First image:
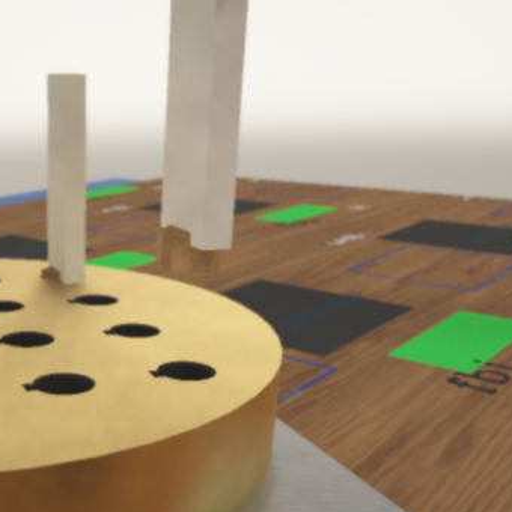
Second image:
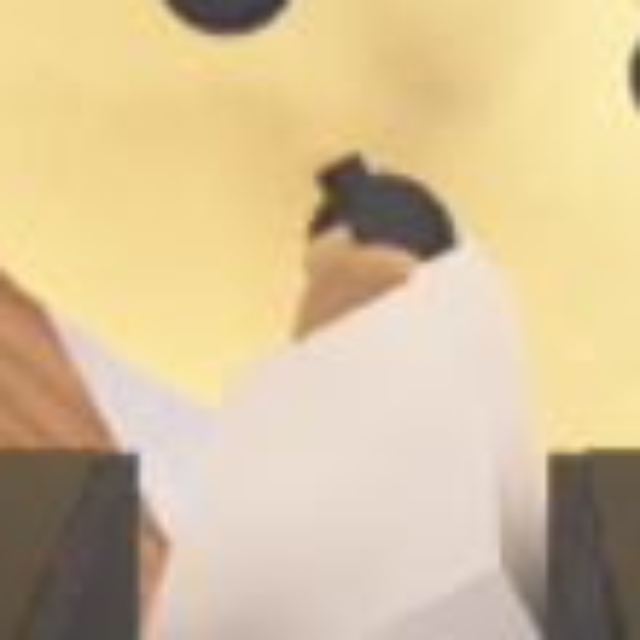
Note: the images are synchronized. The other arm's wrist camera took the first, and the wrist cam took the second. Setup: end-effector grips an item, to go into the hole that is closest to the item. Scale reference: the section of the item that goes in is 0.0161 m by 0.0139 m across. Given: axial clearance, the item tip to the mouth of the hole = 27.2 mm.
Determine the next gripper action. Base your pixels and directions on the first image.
It's lined up and straight, so guide it straight in.
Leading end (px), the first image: (192, 267)
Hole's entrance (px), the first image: (186, 370)
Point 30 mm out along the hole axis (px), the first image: (193, 256)
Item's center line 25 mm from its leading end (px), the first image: (198, 164)
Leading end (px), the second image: (374, 322)
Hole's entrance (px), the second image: (381, 248)
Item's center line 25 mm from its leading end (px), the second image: (366, 410)
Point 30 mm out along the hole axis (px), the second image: (372, 331)
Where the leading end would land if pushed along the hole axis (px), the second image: (382, 248)
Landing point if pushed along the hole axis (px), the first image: (186, 370)
